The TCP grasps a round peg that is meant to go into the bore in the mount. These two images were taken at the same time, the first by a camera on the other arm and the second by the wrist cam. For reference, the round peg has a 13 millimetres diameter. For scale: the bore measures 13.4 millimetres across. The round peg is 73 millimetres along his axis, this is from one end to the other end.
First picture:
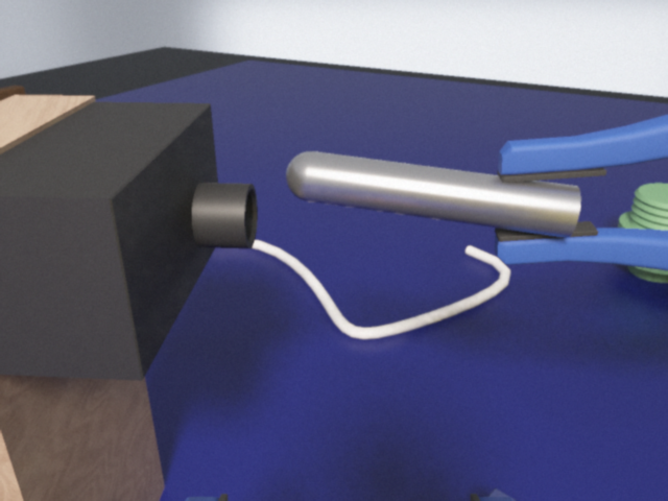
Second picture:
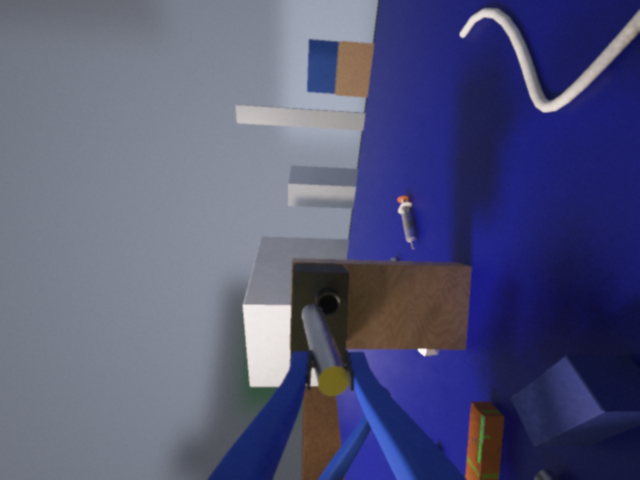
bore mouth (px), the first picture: (251, 216)
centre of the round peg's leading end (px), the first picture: (286, 173)
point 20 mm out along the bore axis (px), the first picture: (324, 218)
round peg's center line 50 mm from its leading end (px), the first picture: (480, 199)
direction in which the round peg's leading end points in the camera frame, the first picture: [-0.98, -0.14, 0.10]
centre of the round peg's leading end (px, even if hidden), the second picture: (311, 310)
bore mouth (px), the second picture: (329, 304)
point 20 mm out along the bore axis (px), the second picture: (332, 314)
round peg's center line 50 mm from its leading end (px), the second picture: (324, 351)
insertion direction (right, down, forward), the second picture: [-0.07, -0.06, 1.00]
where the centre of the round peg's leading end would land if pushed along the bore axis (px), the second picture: (310, 305)
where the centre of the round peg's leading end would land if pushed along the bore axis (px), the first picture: (247, 172)

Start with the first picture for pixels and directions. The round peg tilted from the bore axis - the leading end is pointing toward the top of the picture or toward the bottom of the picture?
up

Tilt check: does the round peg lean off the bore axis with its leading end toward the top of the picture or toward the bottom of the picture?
up

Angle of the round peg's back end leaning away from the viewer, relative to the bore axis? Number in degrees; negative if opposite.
-2

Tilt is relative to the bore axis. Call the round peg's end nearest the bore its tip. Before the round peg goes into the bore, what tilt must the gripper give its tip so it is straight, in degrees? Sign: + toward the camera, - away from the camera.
+2°

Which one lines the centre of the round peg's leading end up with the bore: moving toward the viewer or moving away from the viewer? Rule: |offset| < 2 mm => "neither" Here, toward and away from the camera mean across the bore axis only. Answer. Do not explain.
away

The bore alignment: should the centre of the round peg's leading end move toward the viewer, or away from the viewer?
away

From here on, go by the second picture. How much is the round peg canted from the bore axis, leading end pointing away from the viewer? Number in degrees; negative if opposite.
-6

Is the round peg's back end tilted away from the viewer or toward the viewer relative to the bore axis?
away

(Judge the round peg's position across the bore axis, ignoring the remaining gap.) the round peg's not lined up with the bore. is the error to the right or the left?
to the left

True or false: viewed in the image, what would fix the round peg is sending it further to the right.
True
